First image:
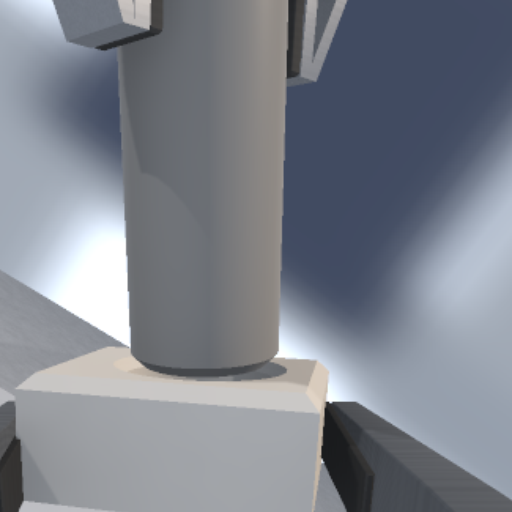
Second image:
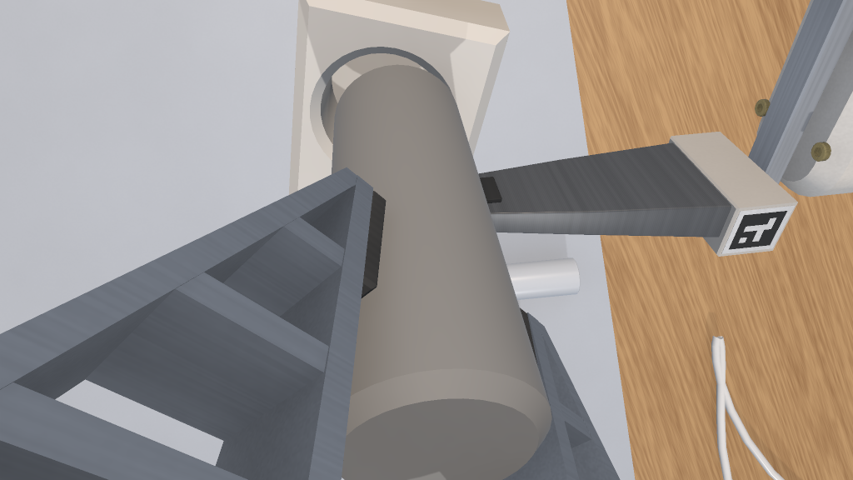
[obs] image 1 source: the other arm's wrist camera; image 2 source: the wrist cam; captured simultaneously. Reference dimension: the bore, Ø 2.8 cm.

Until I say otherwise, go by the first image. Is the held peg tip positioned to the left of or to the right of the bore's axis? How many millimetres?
Right, 1 mm

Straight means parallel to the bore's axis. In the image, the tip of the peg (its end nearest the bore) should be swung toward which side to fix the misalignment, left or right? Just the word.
left

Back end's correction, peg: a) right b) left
a

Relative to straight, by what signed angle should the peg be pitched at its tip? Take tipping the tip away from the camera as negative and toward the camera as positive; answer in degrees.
+6°

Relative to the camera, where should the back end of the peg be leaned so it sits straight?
Away from the camera

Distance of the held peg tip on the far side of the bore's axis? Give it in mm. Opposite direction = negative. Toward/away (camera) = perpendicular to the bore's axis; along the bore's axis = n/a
-3

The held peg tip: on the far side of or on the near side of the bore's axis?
Near side

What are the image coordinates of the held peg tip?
[204, 360]

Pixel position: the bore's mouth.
[200, 365]

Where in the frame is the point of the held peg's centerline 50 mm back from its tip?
[202, 48]

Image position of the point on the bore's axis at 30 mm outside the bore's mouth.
[206, 195]

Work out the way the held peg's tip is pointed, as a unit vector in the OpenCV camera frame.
[0.02, 0.94, 0.34]

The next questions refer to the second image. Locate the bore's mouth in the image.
[383, 120]

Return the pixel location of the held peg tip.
[396, 120]

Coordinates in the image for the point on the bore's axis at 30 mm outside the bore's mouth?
[372, 198]

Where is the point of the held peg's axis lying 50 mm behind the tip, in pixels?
[417, 291]

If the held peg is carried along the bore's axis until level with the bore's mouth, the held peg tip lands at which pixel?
[397, 117]

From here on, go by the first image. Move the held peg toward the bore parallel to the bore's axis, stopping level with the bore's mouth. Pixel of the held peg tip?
[204, 368]

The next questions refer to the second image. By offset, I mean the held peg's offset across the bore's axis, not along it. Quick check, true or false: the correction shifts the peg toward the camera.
False

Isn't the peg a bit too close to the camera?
Yes
